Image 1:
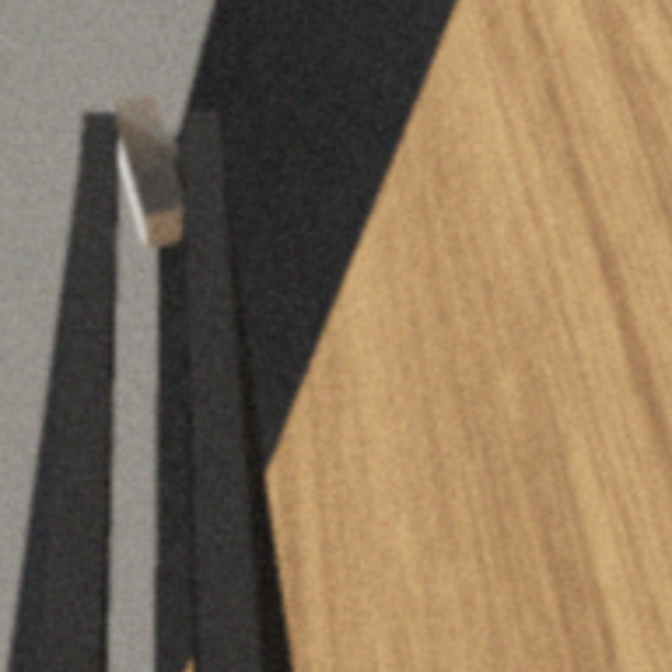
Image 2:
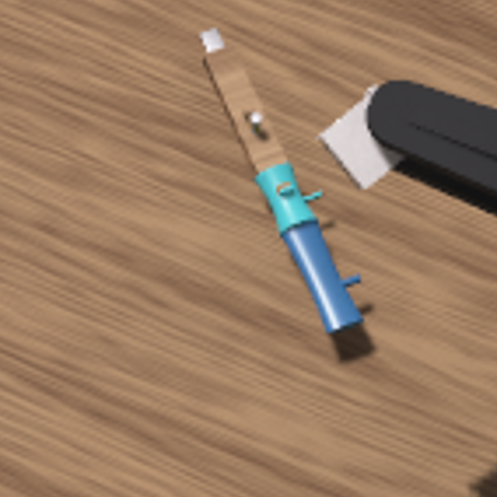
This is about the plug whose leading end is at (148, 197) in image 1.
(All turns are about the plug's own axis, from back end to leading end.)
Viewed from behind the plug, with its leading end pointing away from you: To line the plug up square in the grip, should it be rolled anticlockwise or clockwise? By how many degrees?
15.6 deg clockwise

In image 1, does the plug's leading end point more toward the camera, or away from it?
away
